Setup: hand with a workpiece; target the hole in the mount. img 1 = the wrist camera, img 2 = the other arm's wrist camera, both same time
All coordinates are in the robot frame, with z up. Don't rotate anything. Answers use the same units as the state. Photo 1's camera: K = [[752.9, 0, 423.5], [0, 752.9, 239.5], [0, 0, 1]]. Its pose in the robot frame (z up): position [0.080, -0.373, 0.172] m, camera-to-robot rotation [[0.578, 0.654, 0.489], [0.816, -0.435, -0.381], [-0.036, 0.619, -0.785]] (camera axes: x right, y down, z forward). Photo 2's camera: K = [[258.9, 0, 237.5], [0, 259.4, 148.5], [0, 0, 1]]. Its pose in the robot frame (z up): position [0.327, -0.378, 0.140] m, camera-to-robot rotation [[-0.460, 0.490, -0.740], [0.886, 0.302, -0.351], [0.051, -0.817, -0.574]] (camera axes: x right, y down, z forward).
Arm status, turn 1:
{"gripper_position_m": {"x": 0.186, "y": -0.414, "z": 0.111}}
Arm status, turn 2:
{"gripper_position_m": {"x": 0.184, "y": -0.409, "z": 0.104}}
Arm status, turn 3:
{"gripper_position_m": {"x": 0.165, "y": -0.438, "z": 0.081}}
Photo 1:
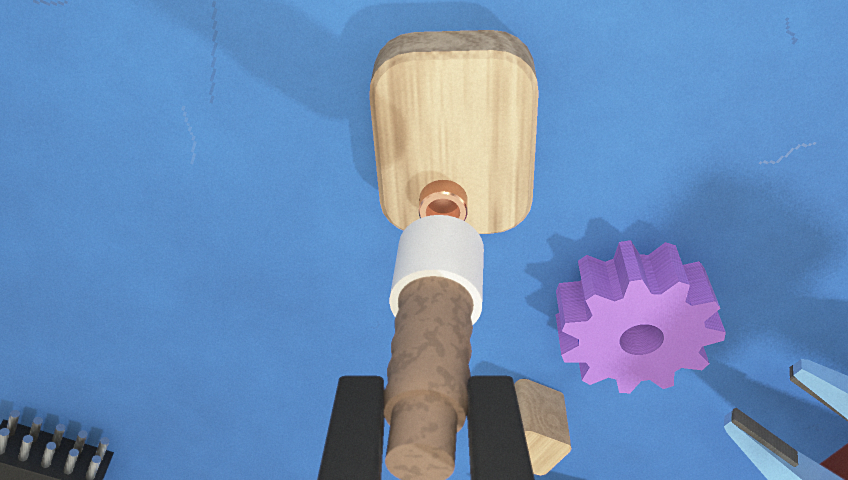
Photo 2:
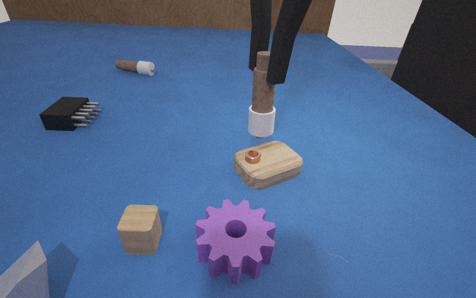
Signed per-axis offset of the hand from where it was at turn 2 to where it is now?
{"x": -0.019, "y": -0.029, "z": -0.023}
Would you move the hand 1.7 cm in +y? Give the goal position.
{"x": 0.165, "y": -0.421, "z": 0.081}
